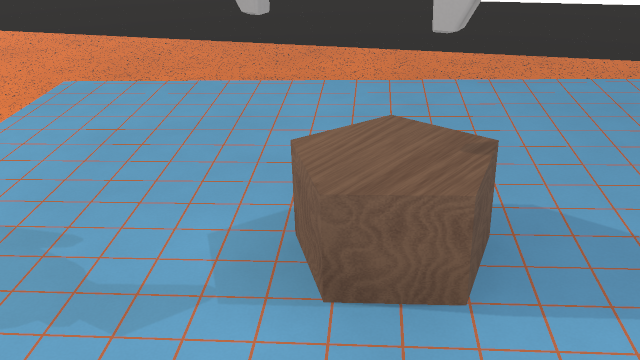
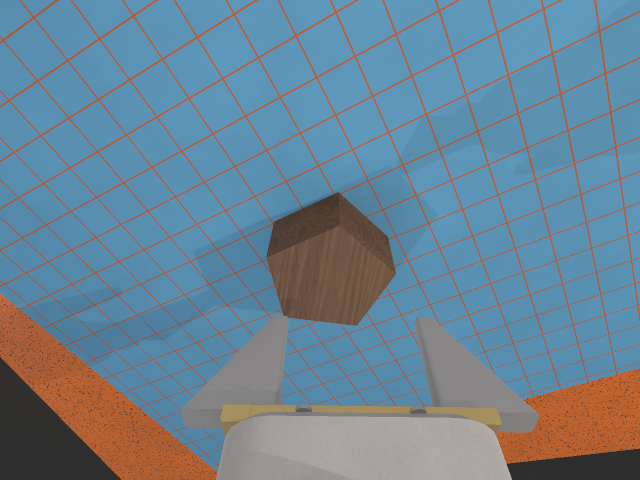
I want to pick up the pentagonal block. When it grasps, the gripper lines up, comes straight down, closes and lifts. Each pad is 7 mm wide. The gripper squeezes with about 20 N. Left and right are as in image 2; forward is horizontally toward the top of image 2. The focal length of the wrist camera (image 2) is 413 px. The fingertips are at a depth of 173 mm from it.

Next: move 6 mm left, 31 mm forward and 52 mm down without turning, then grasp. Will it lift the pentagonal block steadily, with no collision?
No

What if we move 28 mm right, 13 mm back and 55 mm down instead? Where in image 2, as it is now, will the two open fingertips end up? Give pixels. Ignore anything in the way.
(348, 266) and (446, 267)

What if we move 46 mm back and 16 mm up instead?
(289, 421) and (408, 423)

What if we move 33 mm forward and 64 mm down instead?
(295, 183) and (401, 183)

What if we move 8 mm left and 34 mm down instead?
(278, 270) and (387, 271)

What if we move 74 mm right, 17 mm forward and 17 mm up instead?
(487, 322) and (637, 323)
